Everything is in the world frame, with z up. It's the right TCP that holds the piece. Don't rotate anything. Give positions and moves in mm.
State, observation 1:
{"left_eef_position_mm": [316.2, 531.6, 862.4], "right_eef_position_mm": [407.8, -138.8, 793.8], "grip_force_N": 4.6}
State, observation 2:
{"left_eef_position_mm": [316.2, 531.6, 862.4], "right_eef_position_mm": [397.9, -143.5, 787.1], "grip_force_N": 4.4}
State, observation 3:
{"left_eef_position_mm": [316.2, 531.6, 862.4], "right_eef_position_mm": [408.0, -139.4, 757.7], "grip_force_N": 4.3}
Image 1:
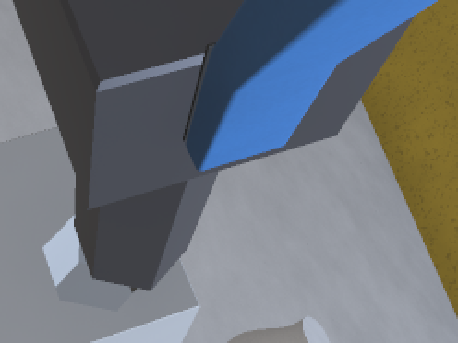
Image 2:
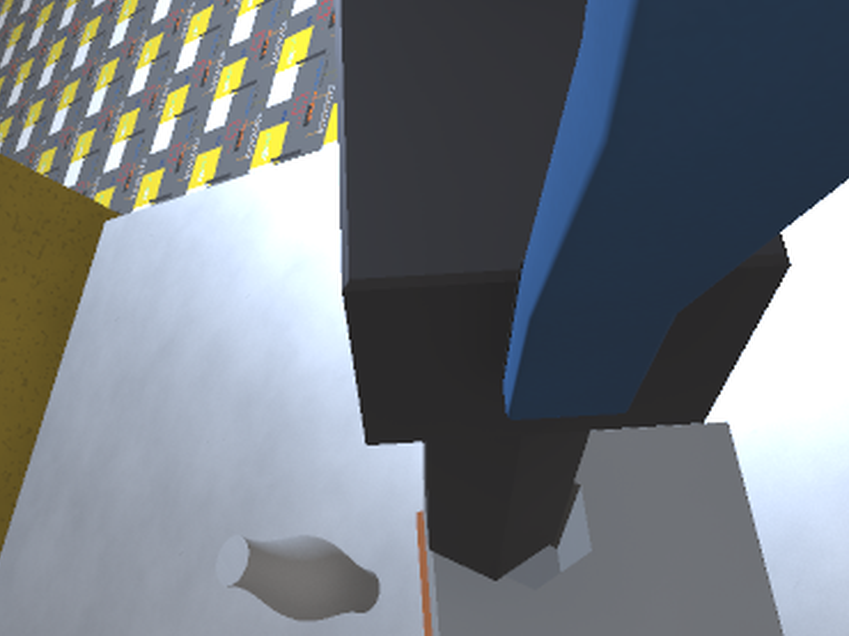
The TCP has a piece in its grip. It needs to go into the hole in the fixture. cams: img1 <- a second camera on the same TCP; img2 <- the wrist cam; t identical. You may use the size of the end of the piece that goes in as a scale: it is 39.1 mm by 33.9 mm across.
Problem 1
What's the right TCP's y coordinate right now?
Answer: -139.4 mm
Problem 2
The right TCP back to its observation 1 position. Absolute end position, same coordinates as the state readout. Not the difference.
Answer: [407.8, -138.8, 793.8]
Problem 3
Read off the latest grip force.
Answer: 4.3 N
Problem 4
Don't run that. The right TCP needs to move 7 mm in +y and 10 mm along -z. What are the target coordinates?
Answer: [408.0, -132.4, 747.7]
